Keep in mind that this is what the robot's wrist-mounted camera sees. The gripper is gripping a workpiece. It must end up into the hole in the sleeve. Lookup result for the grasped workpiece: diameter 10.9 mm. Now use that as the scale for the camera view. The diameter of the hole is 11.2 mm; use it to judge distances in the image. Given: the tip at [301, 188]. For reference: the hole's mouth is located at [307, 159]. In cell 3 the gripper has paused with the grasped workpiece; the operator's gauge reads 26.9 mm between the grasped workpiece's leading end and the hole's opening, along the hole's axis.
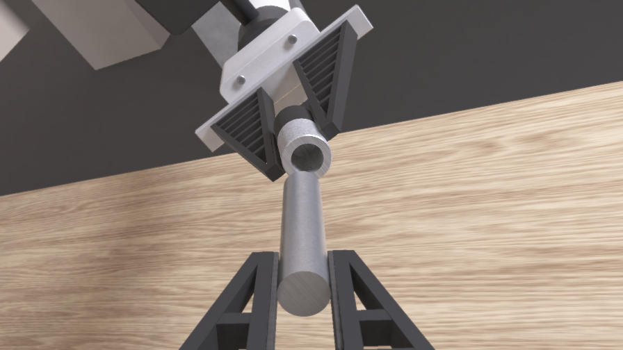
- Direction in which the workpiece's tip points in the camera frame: [-0.03, -0.37, 0.93]
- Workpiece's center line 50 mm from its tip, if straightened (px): [330, 283]
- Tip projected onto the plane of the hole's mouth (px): [292, 156]

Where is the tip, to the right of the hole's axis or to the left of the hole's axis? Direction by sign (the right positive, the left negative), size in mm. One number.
-5

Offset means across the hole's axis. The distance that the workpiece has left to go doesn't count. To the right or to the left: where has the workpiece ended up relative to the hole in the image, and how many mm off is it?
To the left, 5 mm

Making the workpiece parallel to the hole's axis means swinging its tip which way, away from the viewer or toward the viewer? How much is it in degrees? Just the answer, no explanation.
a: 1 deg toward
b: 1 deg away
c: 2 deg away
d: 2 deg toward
d

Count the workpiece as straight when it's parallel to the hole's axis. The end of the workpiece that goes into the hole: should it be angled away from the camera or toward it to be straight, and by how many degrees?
Toward the camera, 2°

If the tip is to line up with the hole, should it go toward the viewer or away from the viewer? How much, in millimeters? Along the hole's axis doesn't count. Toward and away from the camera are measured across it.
Away, 3 mm

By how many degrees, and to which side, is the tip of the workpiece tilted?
6° to the right

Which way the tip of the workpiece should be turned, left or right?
It should be turned to the left.
